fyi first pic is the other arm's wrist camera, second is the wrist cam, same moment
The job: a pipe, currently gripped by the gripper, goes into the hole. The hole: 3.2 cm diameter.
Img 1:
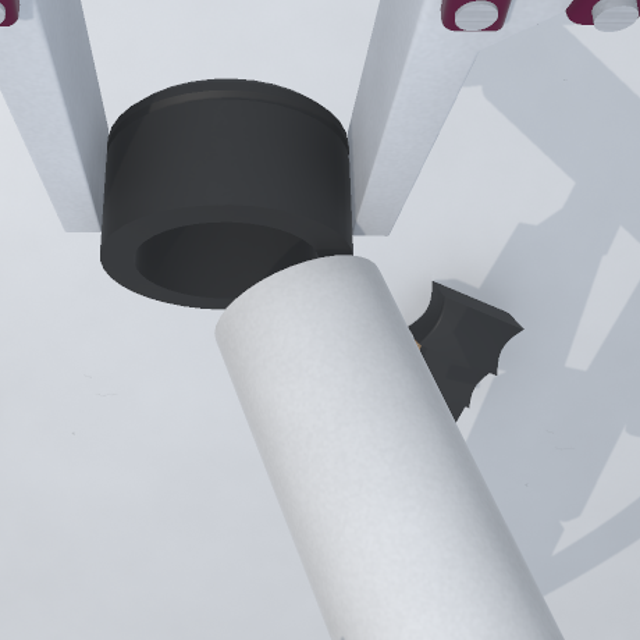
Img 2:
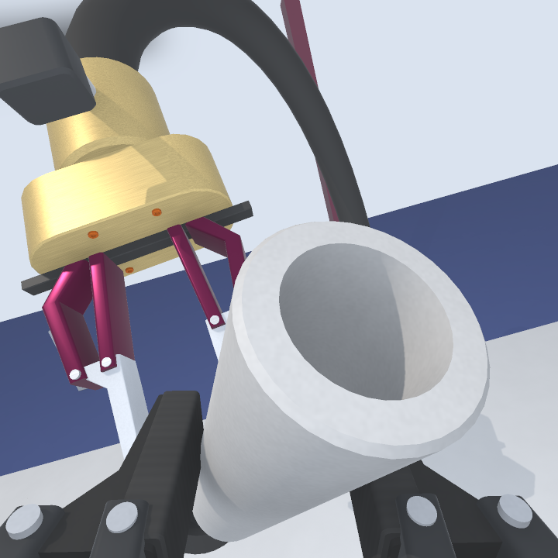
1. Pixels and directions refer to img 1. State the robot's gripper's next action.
Swing the pipe's rear end 20° left and 7° farther from the camera, pivoting on its tip. Move the pipe 12.5 mm left and 6.4 mm closer to the camera. Then guide it straight in.
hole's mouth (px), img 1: (226, 263)
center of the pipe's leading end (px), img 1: (298, 308)
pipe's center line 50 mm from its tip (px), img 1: (418, 580)
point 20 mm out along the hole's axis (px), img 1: (224, 374)
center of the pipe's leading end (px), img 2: (232, 492)
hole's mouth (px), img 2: (200, 488)
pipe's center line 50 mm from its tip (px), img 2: (253, 463)
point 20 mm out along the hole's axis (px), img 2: (185, 494)
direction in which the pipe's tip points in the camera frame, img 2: [-0.22, 0.61, 0.76]
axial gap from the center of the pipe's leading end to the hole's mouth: 5.8 mm
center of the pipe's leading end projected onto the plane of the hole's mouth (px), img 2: (234, 490)
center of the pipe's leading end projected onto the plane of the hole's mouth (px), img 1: (297, 278)
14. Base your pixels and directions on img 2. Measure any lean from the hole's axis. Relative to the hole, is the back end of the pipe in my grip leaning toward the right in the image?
Yes
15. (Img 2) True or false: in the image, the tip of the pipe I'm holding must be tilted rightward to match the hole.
True
